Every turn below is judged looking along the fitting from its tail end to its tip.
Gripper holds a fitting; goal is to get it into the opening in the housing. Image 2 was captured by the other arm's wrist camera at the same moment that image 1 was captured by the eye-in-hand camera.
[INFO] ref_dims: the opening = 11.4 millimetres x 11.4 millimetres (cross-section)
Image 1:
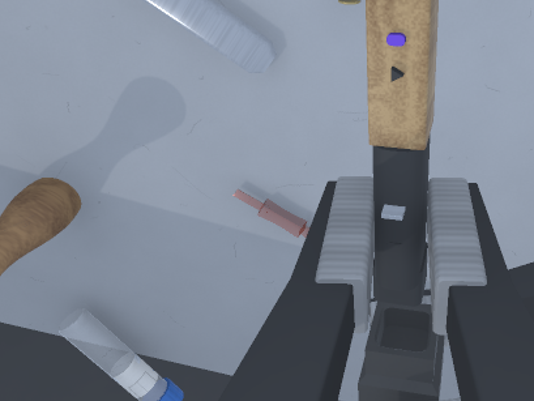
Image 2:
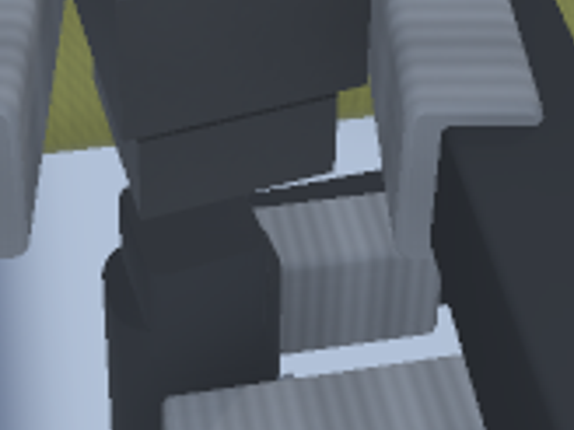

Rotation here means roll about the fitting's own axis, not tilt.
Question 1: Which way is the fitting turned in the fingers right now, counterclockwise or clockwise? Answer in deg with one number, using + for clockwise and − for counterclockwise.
10

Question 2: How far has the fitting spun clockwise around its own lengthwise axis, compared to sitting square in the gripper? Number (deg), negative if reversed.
10
